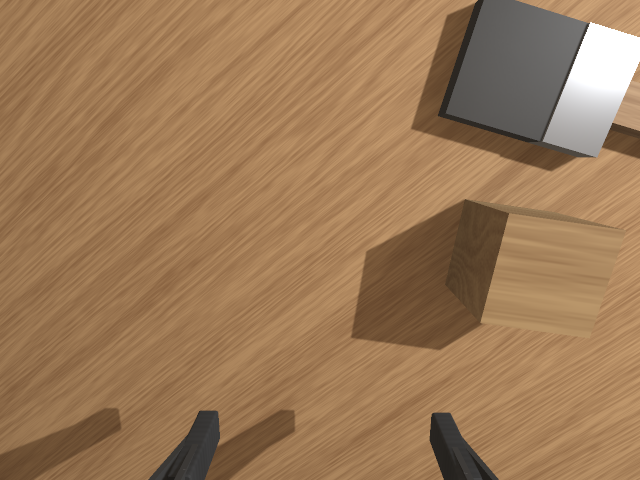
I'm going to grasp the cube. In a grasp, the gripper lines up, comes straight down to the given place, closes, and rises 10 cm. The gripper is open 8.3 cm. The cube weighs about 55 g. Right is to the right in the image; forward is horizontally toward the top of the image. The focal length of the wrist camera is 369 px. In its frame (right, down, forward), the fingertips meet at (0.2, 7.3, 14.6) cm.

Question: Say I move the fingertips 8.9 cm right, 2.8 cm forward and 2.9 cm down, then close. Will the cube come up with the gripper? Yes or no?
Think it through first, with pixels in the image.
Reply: Open fingertips: (428, 326) and (614, 327)
Their height above the table: 2.9 cm
Way in: clear.
The fingers overlap it by 1.6 cm from their tips.
They meet a corner or a slope.
That's too steep for friction to hold.
Answer: No

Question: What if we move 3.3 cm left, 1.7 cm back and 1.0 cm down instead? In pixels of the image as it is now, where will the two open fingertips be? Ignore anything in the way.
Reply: (153, 440) and (344, 442)

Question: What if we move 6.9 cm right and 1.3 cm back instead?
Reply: (392, 453) and (601, 455)

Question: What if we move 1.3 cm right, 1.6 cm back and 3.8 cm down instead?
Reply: (267, 397) and (432, 399)

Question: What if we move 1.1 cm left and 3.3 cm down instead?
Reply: (216, 375) and (388, 377)

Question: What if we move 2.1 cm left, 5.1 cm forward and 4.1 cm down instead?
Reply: (194, 270) and (369, 271)

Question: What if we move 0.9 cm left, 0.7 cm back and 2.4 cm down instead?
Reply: (215, 401) and (395, 402)
